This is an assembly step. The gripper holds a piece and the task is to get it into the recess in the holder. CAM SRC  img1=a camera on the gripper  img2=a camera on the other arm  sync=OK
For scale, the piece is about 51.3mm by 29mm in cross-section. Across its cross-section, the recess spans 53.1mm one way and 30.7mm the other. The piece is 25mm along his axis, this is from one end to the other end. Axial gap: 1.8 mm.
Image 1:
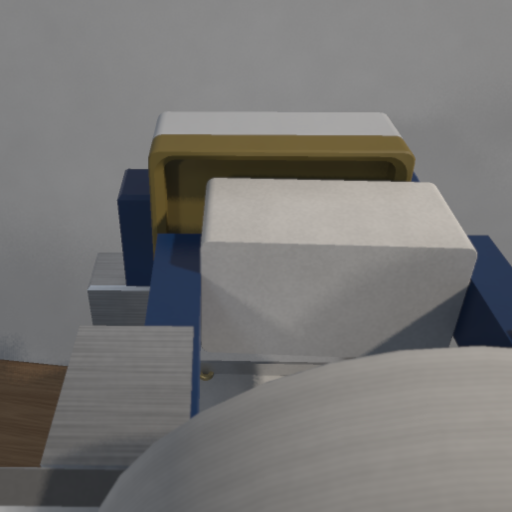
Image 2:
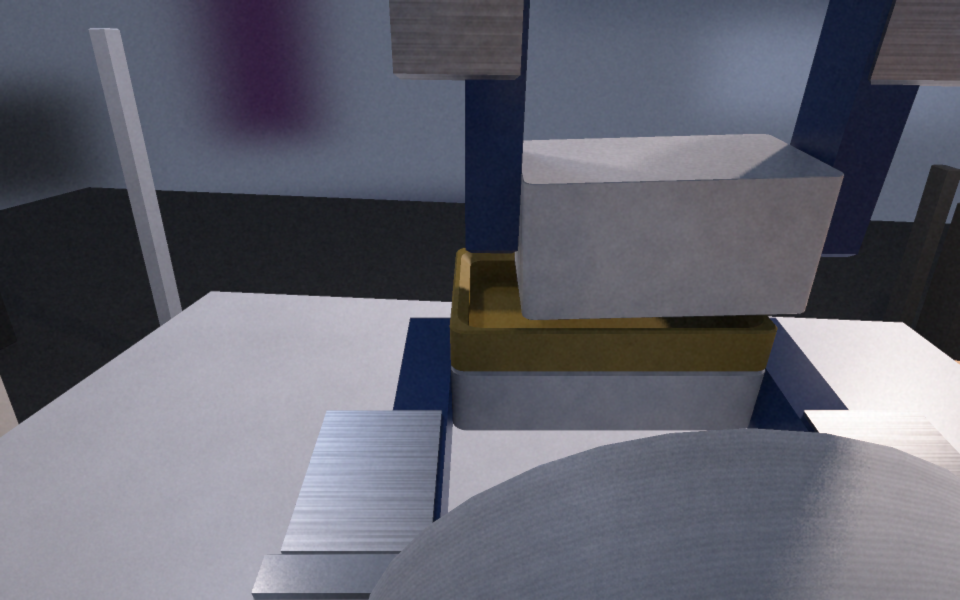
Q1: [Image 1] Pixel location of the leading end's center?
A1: (314, 234)
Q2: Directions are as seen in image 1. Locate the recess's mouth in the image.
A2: (276, 222)
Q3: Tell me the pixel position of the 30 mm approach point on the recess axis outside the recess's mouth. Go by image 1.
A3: (289, 305)
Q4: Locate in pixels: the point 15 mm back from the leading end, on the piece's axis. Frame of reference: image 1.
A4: (322, 272)
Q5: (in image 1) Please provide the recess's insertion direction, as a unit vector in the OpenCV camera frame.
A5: [0.03, -0.52, 0.85]
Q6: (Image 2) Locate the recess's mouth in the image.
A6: (597, 283)
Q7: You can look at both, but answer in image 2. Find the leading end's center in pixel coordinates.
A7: (645, 280)
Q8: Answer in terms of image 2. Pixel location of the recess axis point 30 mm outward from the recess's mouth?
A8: (614, 136)
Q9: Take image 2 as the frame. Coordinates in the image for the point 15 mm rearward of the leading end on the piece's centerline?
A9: (654, 209)
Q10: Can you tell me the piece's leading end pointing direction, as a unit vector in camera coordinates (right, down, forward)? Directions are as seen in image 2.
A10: [0.03, 0.87, 0.49]
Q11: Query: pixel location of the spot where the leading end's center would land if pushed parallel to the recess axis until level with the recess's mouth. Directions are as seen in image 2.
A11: (643, 288)
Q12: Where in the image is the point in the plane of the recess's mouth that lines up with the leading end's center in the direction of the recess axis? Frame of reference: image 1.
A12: (313, 229)
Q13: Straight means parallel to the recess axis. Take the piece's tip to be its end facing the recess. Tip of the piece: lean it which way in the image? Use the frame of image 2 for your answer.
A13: Left
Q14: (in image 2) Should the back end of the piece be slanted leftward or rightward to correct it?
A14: It should be slanted rightward.
